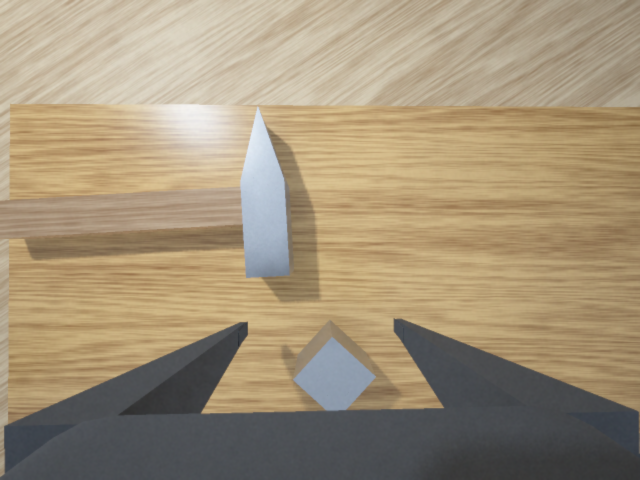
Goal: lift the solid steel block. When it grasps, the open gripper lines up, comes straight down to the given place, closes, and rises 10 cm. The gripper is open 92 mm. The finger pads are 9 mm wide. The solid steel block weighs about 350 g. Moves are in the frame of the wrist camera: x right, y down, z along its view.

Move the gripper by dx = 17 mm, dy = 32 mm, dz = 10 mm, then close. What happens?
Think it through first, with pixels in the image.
Open fingertips: [278, 369] and [414, 366]
Their height above the table: 21 mm
Way in: clear.
The fingers overlap it by 13 mm from their tips.
Width at the pads: 50 mm
Once gripped, the pads press on it head-on.
Weight: about 350 g
Center of mass: [333, 364], 1 mm horizontally from the middle of where it's gripped
The pads can hold that.
Answer: It's held firmly, and lifts cleanly.

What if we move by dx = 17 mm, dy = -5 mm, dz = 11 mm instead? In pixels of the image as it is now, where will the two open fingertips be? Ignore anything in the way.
[278, 315] and [414, 312]

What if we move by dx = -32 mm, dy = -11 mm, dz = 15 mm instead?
[208, 304] and [341, 302]
